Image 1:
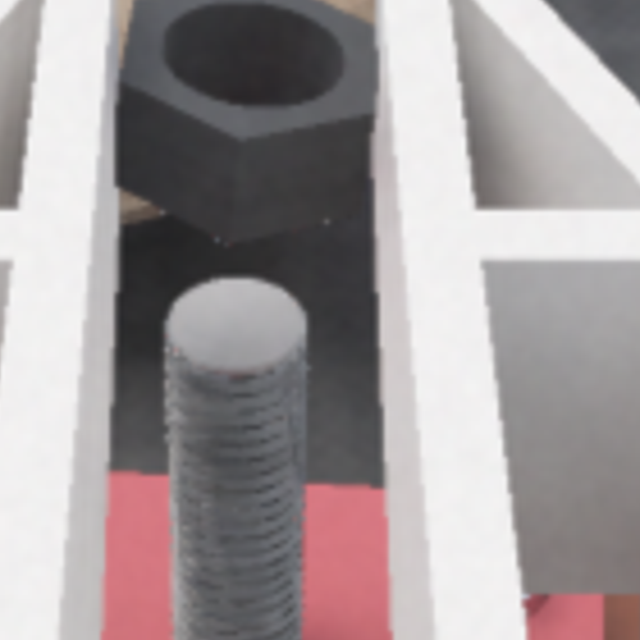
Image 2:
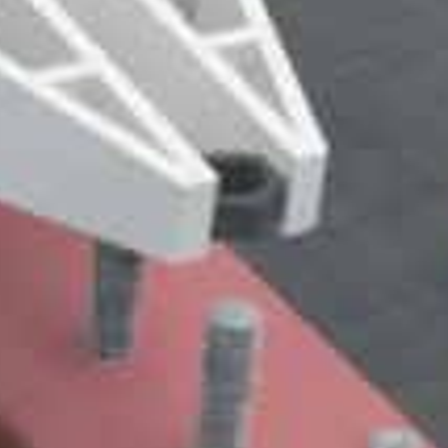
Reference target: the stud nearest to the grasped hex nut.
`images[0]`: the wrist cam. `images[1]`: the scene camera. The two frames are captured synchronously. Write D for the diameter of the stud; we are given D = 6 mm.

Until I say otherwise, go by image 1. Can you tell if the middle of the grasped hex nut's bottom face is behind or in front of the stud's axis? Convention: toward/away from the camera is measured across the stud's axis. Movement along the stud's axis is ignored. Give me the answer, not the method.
in front
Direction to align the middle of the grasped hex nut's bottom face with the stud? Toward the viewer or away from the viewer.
away
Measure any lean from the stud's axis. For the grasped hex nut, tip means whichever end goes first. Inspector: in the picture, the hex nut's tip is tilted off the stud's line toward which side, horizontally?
Left
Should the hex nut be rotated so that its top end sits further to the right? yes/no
no
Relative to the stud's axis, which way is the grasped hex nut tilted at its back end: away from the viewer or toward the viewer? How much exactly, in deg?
3° away
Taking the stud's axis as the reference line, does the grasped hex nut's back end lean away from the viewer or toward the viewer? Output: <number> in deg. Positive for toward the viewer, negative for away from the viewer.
-3
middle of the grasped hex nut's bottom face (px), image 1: (239, 162)
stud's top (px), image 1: (236, 322)
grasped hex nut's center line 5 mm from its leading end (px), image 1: (252, 55)
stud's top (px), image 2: (235, 311)
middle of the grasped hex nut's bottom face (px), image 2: (231, 217)
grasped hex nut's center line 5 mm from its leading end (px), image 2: (233, 178)
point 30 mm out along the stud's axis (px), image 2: (265, 62)
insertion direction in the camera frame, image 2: [-0.09, 0.88, 0.47]
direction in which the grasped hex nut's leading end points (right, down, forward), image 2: [-0.03, 0.83, 0.56]
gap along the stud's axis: 10.6 mm
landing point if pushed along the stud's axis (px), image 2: (221, 301)
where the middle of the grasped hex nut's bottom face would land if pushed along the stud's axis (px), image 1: (240, 361)
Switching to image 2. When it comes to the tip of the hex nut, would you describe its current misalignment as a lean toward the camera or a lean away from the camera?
Away
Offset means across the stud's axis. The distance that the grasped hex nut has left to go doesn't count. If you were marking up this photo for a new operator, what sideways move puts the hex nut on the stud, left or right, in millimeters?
Right, 1.6 mm
